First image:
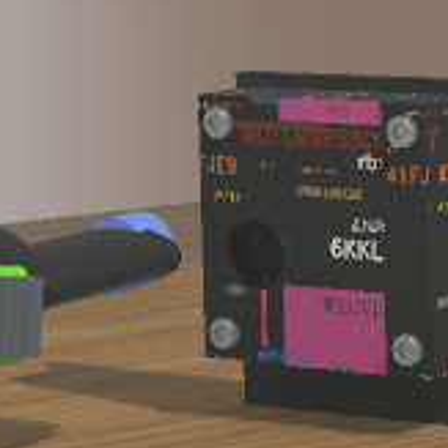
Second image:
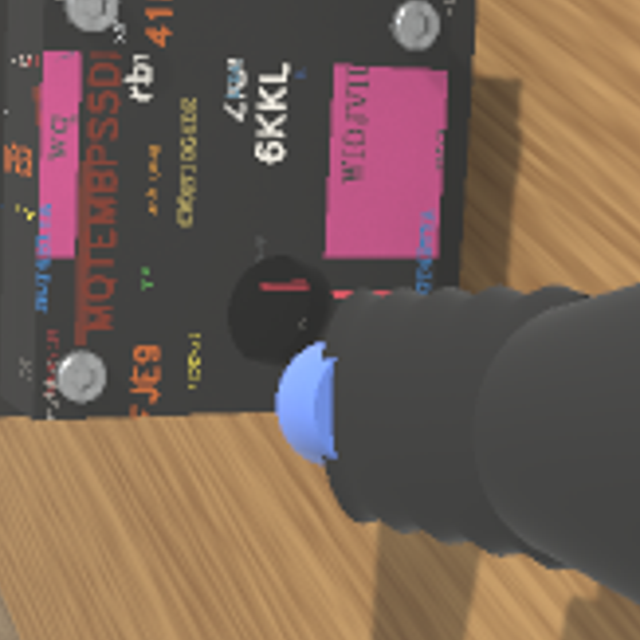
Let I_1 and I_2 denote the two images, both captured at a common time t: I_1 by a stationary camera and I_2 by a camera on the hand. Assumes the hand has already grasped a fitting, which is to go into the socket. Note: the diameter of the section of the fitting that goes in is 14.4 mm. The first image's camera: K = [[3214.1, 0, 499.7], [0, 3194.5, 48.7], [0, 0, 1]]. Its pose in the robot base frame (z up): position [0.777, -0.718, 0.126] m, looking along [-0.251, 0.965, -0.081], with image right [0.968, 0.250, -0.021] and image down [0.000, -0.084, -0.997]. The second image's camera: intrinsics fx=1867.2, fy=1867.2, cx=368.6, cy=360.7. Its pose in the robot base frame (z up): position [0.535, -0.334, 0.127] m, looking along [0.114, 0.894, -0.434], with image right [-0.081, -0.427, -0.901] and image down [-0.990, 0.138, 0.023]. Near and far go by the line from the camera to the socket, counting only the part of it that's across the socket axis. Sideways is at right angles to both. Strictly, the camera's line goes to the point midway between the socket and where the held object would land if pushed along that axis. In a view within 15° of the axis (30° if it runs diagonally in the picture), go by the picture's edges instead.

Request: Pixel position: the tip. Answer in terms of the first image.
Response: (144, 248)

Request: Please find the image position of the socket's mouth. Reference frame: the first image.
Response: (253, 255)

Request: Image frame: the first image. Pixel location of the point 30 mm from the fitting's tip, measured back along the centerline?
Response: (61, 269)

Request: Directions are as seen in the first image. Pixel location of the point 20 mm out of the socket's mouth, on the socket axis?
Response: (191, 269)

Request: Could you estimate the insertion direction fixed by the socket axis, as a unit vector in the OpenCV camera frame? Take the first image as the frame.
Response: [0.54, -0.08, 0.84]

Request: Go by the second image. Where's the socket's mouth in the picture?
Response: (282, 312)

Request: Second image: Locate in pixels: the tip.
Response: (333, 403)

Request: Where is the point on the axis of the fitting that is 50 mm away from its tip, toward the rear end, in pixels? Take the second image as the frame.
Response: (562, 428)

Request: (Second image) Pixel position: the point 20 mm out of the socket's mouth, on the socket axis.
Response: (348, 338)

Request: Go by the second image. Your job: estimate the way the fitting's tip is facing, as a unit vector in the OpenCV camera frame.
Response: [-0.43, -0.02, 0.90]

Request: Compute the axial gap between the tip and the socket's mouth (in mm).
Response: 26 mm

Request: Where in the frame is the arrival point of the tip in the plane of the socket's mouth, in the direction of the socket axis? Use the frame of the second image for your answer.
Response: (246, 362)

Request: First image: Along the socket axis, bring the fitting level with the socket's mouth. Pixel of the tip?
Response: (227, 230)

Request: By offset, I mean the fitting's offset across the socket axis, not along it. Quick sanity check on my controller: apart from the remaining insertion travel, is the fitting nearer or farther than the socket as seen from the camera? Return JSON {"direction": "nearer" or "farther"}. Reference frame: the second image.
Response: {"direction": "nearer"}

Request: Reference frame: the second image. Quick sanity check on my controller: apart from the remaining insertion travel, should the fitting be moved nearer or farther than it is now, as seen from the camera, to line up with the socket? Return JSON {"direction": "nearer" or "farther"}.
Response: {"direction": "farther"}

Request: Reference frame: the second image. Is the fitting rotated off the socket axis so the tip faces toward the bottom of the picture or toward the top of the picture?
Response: down

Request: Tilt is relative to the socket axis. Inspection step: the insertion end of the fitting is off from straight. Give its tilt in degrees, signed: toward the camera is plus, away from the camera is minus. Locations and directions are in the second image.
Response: -4°

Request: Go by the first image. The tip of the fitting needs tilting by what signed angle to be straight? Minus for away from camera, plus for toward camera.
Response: +8°

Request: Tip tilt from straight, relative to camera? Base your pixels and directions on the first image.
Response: 8° away from the camera.
